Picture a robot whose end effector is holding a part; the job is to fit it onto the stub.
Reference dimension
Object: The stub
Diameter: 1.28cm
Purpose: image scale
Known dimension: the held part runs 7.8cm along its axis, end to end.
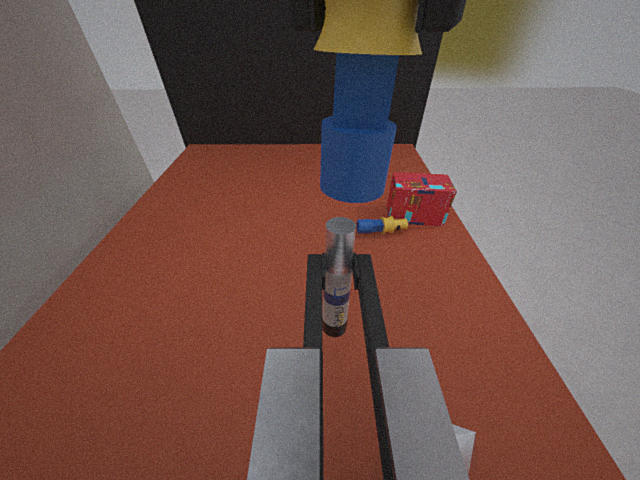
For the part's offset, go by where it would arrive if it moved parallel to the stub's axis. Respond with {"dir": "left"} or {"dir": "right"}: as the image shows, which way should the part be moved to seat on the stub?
{"dir": "left"}

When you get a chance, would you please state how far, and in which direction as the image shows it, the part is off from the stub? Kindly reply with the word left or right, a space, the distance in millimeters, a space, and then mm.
right 3.0 mm

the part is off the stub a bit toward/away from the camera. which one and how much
toward, 6.6 mm

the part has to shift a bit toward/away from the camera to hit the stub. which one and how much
away, 6.6 mm

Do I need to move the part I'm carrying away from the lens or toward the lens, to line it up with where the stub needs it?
I need to move it away from the lens.
